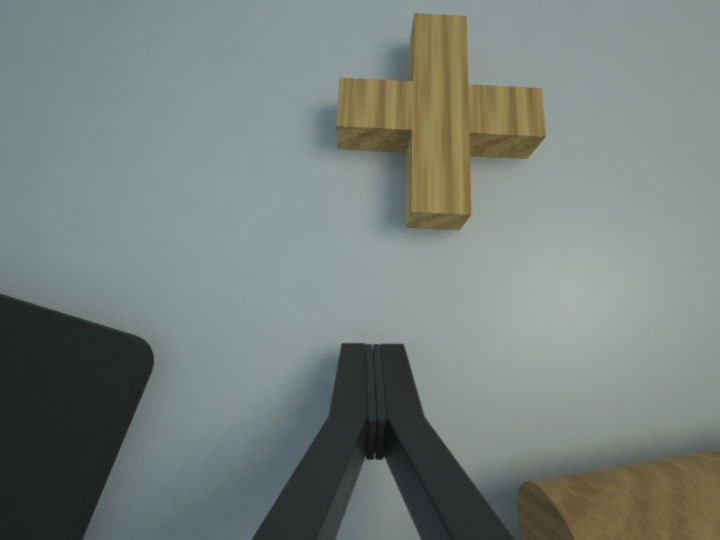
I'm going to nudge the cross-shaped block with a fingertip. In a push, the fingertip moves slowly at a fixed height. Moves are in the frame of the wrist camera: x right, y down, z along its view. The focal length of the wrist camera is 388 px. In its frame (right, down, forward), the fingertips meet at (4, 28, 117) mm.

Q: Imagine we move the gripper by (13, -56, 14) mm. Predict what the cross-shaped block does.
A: It slides along with almost no turn.
